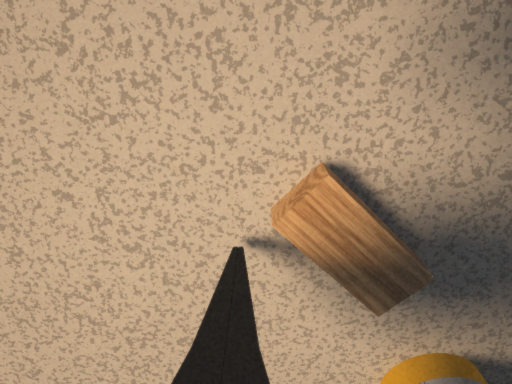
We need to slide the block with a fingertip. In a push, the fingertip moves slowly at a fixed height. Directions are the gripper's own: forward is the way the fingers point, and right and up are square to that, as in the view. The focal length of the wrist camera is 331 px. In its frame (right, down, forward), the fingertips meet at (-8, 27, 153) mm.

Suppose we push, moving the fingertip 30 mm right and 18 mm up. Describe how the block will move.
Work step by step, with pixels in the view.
The push goes from (238, 249) to (304, 216).
In the view, it goes mostly right.
The center of mass is at (351, 242).
The push's line passes above the center of mass.
Pushing right, above the center of mass, turns it clockwise.
Answer: It slides, and turns clockwise by about 15° (seen from above).

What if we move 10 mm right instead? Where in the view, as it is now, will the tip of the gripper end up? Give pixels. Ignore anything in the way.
(261, 249)

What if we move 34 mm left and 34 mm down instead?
(172, 305)

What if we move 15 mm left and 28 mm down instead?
(209, 296)
